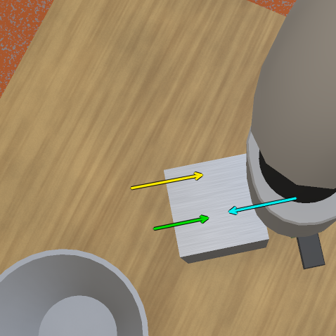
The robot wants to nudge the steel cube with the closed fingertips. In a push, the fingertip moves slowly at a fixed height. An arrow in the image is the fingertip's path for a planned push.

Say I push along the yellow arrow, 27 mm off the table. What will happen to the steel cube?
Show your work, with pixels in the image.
The push goes from (131, 188) to (201, 175).
In the image, it goes mostly right.
The center of mass is at (217, 211).
The push's line passes above the center of mass.
Pushing right, above the center of mass, turns it clockwise.
Answer: It slides, and turns clockwise by about 20° (seen from above).
